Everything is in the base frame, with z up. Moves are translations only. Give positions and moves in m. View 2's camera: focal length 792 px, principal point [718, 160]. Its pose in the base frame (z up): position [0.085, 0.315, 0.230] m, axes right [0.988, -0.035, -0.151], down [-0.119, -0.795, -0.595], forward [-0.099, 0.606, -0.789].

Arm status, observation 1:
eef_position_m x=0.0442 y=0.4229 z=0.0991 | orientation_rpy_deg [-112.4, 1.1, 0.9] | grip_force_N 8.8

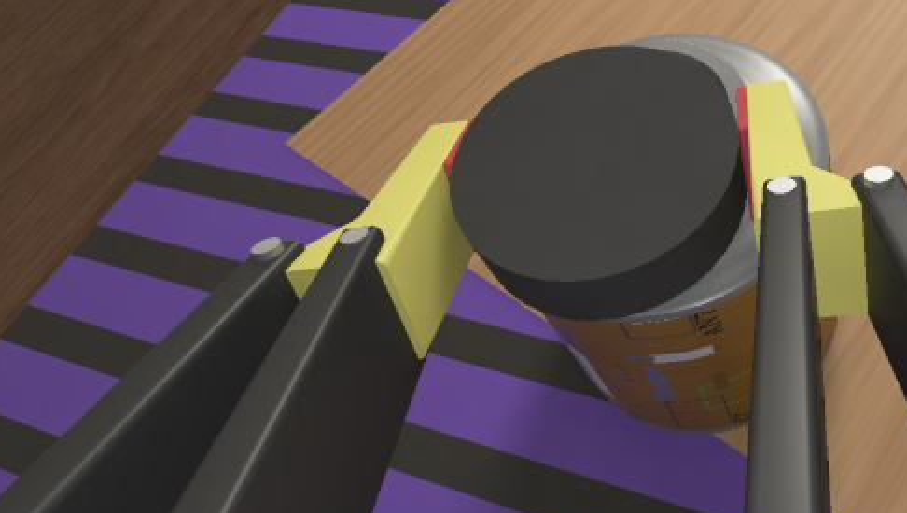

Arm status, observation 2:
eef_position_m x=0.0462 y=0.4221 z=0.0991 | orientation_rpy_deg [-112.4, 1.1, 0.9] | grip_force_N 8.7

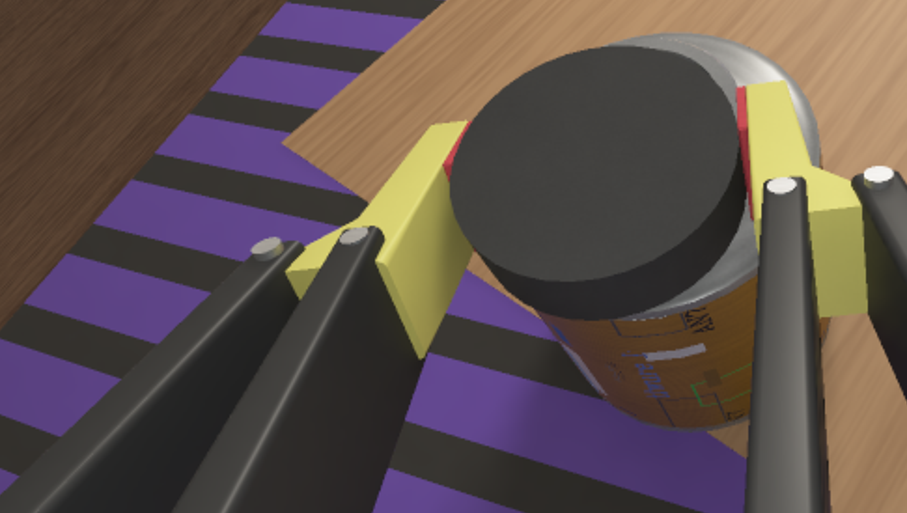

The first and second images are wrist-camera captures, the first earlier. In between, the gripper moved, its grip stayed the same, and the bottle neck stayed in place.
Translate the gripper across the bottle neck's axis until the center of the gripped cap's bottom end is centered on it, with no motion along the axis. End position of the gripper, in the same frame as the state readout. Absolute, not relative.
x=0.0477 y=0.4489 z=0.0991

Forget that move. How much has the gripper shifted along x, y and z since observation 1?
x=0.0020 y=-0.0008 z=0.0000

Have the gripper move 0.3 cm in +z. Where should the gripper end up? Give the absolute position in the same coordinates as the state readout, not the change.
x=0.0462 y=0.4221 z=0.1021
